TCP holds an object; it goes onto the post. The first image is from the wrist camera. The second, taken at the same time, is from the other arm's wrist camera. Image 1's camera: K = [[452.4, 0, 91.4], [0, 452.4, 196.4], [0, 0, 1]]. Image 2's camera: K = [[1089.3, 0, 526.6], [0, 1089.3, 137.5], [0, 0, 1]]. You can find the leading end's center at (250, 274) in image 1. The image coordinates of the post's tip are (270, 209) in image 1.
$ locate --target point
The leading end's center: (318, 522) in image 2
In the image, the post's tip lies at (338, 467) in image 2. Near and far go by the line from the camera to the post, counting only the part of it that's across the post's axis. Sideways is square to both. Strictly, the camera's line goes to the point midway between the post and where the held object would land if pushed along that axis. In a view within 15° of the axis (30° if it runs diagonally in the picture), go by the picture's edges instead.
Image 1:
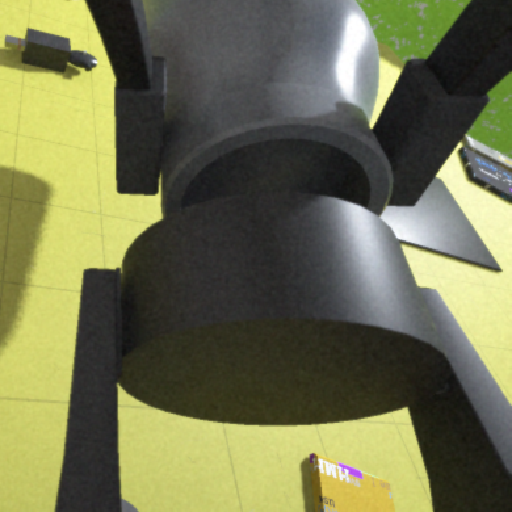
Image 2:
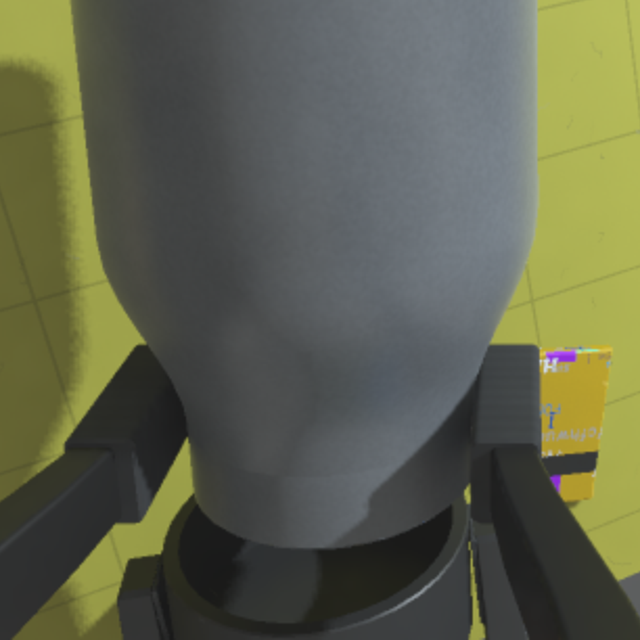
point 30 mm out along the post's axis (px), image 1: (303, 351)
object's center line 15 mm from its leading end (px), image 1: (262, 353)
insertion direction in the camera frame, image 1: [0.11, -0.71, 0.70]
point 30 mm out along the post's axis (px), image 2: (347, 633)
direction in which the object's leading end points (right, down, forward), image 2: [-0.02, -0.94, -0.33]
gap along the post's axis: 13 mm
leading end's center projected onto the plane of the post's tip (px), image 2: (314, 451)
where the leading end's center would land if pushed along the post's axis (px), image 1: (242, 224)
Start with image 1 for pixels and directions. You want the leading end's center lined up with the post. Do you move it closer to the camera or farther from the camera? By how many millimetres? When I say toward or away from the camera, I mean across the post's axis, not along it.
3 mm closer
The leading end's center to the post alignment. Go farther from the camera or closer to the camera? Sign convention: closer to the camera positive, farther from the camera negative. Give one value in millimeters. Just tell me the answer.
3
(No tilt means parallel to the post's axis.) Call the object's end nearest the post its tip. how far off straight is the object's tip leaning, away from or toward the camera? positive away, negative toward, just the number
-4.9°
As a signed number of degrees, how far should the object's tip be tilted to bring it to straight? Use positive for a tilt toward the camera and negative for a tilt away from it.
-4.9°
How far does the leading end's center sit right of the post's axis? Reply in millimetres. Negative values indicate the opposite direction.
-6
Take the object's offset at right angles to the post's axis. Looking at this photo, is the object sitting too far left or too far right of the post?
It's sitting too far left.
